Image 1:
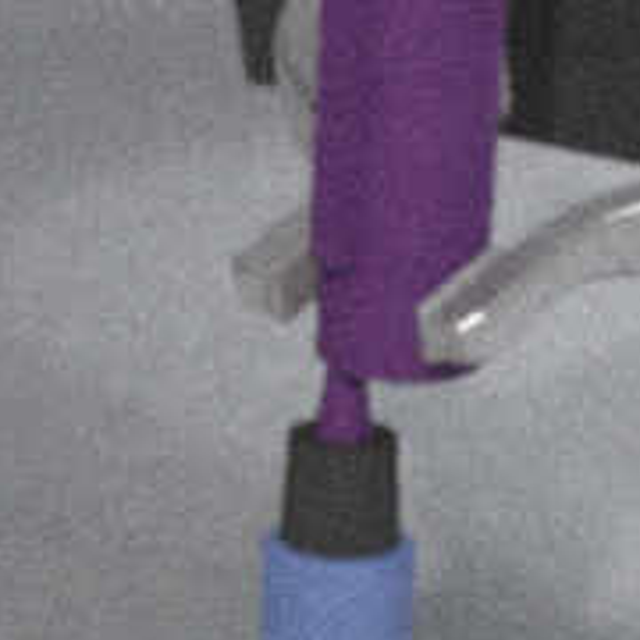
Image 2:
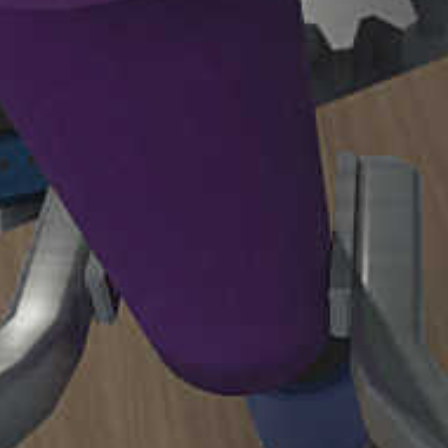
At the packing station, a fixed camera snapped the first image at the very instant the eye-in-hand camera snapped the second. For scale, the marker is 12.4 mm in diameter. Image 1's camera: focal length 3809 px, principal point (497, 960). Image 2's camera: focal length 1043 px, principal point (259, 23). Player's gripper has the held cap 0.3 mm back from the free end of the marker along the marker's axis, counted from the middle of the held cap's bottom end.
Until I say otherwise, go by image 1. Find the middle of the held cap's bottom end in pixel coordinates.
(399, 358)

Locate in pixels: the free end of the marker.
(345, 362)

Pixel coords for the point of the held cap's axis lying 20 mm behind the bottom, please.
(409, 162)

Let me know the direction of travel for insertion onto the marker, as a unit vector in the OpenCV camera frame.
[-0.05, 0.90, 0.43]

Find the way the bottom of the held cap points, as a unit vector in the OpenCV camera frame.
[-0.07, 0.89, 0.45]

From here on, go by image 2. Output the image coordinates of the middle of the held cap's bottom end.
(240, 296)

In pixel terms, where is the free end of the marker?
(285, 255)

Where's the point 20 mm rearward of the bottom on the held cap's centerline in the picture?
(205, 199)

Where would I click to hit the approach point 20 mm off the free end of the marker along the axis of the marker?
(267, 154)

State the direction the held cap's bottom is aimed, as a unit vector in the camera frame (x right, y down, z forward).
[0.11, 0.56, 0.82]

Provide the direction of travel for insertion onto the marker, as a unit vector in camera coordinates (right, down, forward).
[0.09, 0.55, 0.83]

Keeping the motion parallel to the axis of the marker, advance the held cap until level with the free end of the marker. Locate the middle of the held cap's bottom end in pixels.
(240, 298)

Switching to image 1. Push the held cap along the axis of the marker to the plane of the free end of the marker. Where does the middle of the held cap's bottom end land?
(398, 361)

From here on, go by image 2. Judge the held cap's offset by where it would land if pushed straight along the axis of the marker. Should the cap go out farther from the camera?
Yes

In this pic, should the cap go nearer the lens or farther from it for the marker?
Farther

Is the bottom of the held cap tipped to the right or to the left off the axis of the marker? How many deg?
1° right

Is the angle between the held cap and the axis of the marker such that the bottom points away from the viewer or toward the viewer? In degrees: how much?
1° toward
